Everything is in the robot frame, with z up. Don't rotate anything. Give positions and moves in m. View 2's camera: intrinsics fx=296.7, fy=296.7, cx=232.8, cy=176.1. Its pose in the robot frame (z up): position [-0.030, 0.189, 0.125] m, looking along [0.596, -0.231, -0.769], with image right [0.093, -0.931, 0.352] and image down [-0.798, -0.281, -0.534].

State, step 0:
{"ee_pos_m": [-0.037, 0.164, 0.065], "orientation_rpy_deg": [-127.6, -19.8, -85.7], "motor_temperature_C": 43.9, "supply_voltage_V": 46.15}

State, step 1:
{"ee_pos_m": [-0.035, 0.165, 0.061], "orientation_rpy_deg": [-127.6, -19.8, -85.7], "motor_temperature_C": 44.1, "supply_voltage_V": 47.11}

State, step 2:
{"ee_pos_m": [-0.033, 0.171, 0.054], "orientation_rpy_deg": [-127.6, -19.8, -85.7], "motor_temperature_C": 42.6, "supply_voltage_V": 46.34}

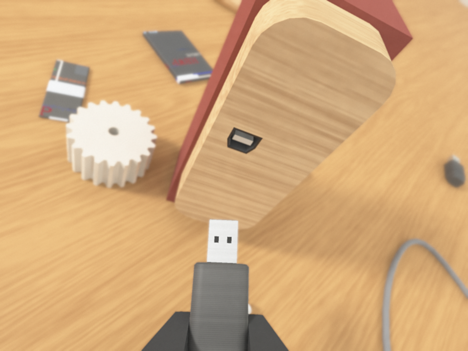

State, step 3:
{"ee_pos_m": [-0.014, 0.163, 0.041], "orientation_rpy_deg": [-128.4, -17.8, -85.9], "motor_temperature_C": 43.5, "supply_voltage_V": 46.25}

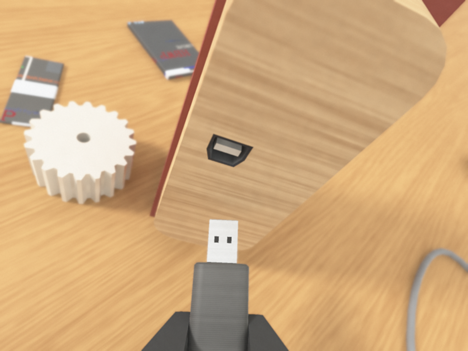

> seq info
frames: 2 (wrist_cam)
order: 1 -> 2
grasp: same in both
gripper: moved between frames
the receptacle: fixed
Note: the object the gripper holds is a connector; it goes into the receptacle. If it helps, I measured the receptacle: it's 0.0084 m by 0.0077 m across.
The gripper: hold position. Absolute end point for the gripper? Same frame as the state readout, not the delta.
[-0.014, 0.163, 0.041]
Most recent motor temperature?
43.5 C
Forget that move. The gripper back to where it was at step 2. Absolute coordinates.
[-0.033, 0.171, 0.054]
